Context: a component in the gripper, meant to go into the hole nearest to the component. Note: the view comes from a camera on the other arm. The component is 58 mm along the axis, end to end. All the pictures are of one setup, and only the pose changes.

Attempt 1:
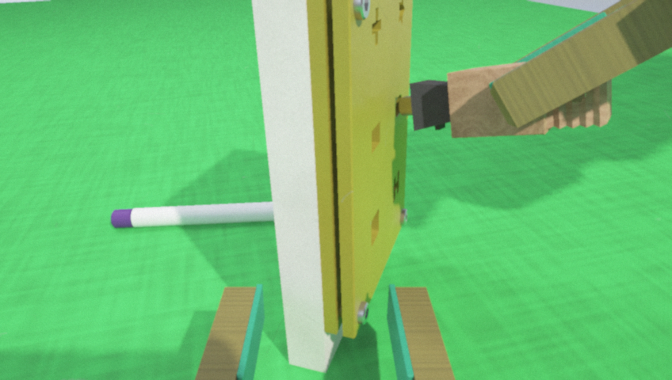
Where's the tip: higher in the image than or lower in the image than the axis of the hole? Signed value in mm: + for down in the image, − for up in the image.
0
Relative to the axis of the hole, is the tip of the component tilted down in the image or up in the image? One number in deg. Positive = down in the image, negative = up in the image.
+8
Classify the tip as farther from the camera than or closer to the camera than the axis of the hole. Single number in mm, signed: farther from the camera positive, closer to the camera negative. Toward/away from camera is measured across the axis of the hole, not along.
-2
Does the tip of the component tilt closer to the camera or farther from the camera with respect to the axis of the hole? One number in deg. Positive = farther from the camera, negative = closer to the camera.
+14
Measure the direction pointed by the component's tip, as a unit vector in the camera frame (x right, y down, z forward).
[-0.84, -0.02, 0.54]

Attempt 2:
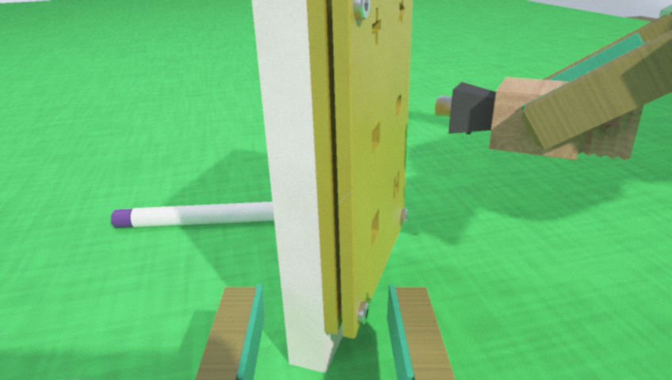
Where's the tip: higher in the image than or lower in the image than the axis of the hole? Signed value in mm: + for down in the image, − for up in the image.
-1
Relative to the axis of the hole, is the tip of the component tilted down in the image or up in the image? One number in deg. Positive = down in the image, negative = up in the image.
-2
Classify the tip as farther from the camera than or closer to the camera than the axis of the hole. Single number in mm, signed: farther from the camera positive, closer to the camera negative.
+8
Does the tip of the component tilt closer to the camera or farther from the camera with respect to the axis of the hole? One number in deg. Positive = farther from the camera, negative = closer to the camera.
+5
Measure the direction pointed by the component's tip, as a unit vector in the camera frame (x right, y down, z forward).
[-0.91, -0.16, 0.37]

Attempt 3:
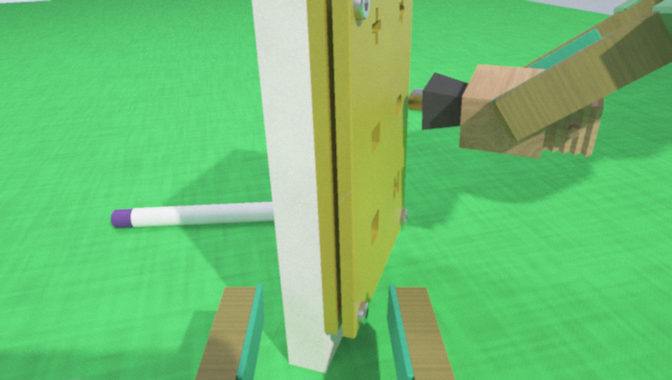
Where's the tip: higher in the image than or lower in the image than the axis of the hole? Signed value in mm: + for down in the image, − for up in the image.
-3
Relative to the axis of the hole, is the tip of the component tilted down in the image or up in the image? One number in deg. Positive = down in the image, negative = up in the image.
-2
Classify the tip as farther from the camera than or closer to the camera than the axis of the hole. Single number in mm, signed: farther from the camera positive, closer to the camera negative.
+10
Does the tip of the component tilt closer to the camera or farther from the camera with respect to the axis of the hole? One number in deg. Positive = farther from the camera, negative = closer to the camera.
+5
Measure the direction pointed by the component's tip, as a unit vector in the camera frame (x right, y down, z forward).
[-0.91, -0.17, 0.37]
